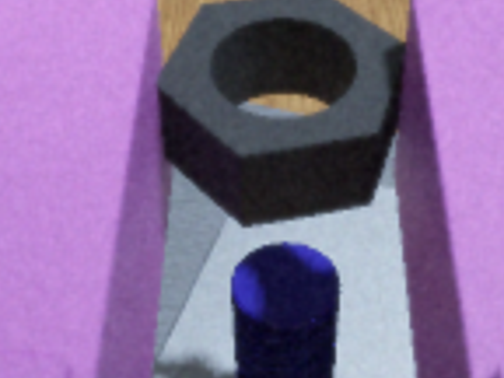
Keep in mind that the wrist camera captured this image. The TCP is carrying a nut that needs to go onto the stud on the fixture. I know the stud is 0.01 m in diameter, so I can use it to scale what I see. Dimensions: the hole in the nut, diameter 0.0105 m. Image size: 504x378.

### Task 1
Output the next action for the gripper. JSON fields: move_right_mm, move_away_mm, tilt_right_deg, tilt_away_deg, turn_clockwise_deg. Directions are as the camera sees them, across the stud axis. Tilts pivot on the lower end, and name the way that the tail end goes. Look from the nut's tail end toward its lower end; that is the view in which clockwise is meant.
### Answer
{"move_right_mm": 0.2, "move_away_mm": 0.0, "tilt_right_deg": 0, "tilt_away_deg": 0, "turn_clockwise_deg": 0}
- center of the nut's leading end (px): (283, 141)
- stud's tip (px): (285, 281)
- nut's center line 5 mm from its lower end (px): (283, 98)
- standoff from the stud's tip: 19.9 mm
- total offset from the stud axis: 0.2 mm
